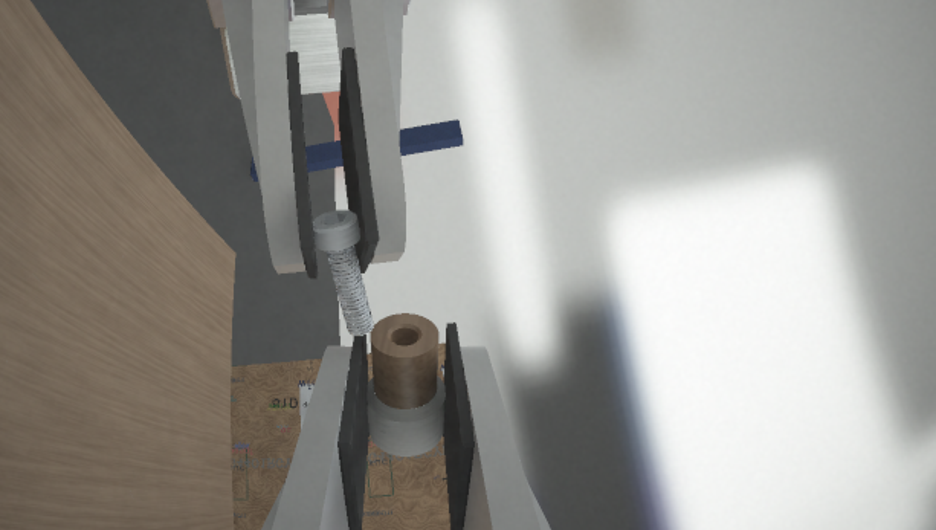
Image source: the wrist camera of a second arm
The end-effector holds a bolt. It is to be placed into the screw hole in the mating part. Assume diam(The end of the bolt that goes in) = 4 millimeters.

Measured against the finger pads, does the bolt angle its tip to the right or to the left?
right
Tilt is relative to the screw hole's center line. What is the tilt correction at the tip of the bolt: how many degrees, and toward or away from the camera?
2° away from the camera
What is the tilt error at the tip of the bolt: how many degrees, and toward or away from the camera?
2° toward the camera
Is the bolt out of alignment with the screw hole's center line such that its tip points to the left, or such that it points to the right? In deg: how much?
right, 8°
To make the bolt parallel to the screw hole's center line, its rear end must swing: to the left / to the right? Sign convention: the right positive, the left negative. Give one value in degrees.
8
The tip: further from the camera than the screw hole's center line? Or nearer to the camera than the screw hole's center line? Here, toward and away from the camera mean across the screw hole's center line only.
nearer
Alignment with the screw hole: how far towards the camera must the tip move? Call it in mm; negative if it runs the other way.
-1.1
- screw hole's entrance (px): (404,334)
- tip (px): (360,328)
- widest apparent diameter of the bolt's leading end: 27 px
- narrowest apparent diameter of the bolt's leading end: 16 px
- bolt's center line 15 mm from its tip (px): (338,239)
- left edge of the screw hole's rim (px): (390,335)
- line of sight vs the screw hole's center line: 49°
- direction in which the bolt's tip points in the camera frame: [0.16, 0.92, 0.37]
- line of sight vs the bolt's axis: 53°
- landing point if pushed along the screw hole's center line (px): (361,340)
